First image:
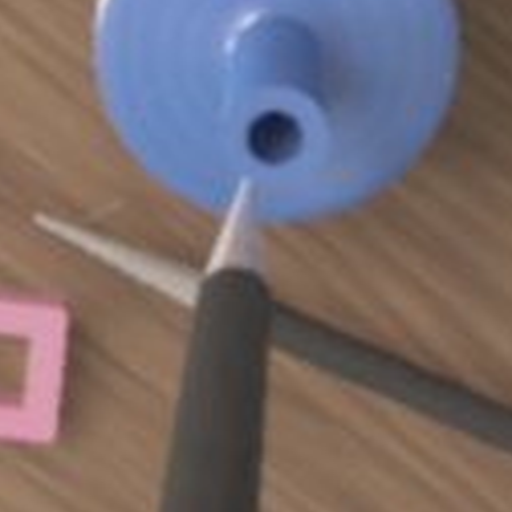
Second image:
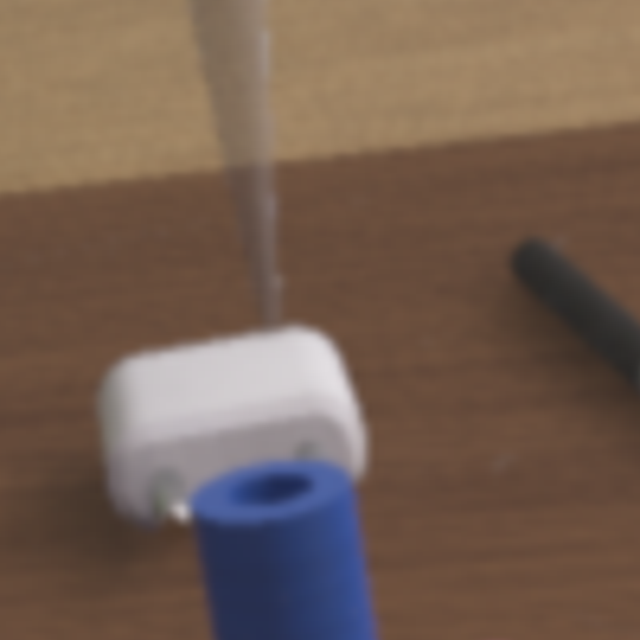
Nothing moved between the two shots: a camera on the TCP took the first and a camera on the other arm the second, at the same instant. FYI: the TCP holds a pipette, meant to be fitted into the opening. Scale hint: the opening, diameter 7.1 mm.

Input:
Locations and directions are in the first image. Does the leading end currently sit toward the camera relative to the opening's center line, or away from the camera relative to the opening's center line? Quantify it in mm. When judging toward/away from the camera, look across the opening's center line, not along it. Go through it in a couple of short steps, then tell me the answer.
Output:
The first image: leading end at (248,183), opening at (274,138)
The second image: leading end at (270,335), opening at (269,489)
Let g be the gap along the axis, d the offset away from the first image's camera, and s the offset to the right in the first image
s ≈ -2.8 mm
In the first image it looks 5.1 mm out along the axis: 0.33 g + 0.94 d + 0.02 s = 5.1
In the second image it looks 12.1 mm out along the axis: 0.94 g + 0.32 d - 0.15 s = 12.1
Solving: g = 12.0 mm, d = 1.3 mm
Answer: 1.3 mm away

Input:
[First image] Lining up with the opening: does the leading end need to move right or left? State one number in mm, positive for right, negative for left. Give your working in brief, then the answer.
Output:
Leading end at (248,183), opening at (274,138)
Gap along the axis ≈ 12.0 mm
Pushed straight in, it lands at (250,146)
Its miss has a component of 23.6 px left
Scale that way ≈ 8.35 px/mm
Offset = 23.6 / 8.35 = 2.8 mm
Answer: 2.8

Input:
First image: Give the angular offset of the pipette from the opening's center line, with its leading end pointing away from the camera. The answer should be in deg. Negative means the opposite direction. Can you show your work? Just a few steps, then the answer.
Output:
If it were straight, the pipette would be seen about 21° from end-on
It's seen about 20° from end-on
Its rear end leans 21 - 20 = 1° toward the camera, so its leading end points away from the camera
Answer: 1

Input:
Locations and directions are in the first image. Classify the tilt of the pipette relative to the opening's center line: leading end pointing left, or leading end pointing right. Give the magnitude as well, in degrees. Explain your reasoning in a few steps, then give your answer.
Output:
Leading end at (248,183)
50 mm back along its center line: (223,388)
If it were straight, that would be at (235,399)
The difference has a component of 12.1 px left
At about 12.02 px/mm, that's 12.1 / 12.02 = 1.0 mm
Its rear end leans asin(1.0 / 50) = 1° that way, so its leading end points right
Answer: 1° right
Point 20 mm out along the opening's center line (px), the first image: (273,200)
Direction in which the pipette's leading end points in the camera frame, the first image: [0.02, -0.29, 0.96]
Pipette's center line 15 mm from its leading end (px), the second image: (247,153)
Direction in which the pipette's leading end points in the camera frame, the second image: [0.16, 0.92, 0.37]
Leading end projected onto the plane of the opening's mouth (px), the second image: (293,475)
